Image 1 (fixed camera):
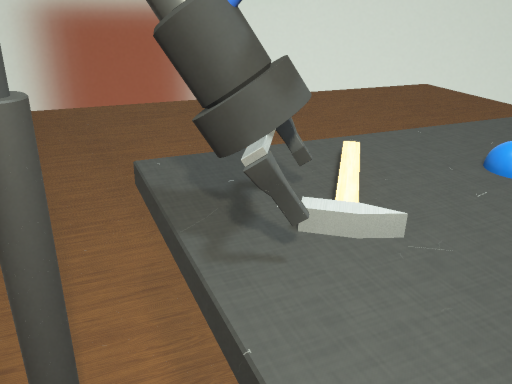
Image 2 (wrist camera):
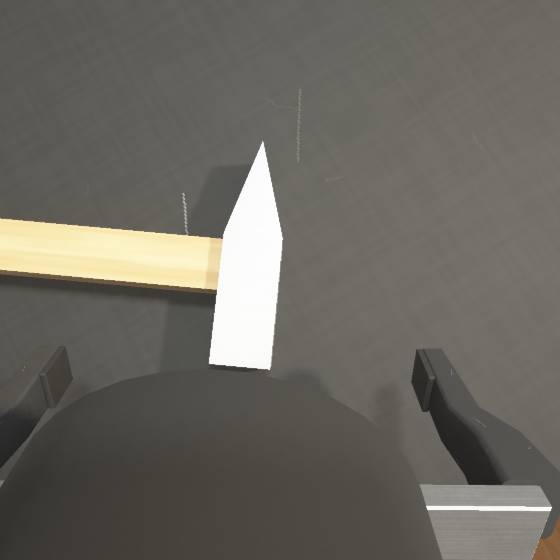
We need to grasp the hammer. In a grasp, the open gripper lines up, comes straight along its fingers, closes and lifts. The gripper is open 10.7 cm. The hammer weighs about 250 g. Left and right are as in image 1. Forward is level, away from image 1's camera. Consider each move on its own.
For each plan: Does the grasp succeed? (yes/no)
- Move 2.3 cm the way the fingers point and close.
yes
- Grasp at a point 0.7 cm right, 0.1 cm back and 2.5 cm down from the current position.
yes
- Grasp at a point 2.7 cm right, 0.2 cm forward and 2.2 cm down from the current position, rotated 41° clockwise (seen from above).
no
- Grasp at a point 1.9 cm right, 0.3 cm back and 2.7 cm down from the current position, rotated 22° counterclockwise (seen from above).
yes
